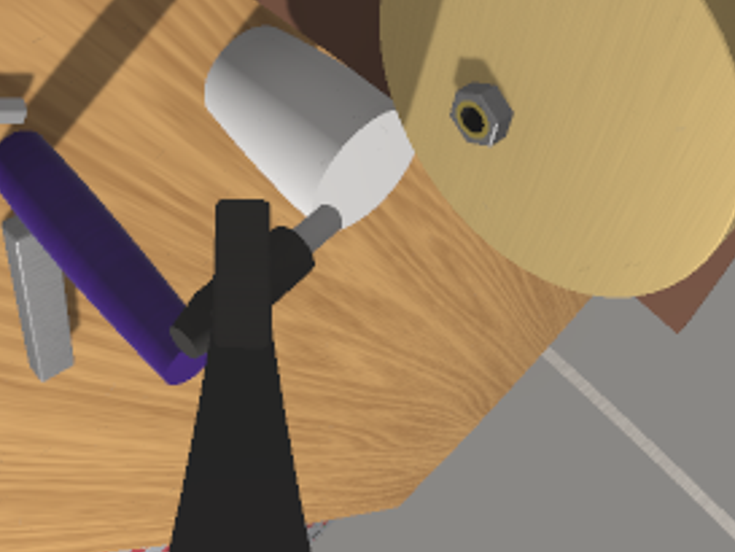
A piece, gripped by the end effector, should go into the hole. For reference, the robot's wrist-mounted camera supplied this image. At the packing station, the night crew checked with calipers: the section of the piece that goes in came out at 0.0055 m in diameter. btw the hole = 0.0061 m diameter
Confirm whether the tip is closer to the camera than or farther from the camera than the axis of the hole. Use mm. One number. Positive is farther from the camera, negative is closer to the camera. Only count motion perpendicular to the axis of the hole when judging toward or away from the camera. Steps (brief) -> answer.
Tip at (333, 214), hole at (472, 119)
Gap along the axis ≈ 37.6 mm
Pushed straight in, it lands at (467, 129)
Its miss has a component of 9.2 px farther from the camera
Scale that way ≈ 3.23 px/mm
Offset = 9.2 / 3.23 = 2.8 mm
Answer: +2.8

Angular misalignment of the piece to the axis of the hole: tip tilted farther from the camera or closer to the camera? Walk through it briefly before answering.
If it were straight, the piece would be seen about 60° from end-on
It's seen about 57° from end-on
Its rear end leans 60 - 57 = 3° closer to the camera, so its tip points farther from the camera
Answer: Farther
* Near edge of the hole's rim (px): (480, 114)
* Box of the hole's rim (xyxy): [460, 105, 484, 133]
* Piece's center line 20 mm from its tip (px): (257, 279)
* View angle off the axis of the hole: 48°
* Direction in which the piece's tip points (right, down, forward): [0.70, -0.57, 0.43]
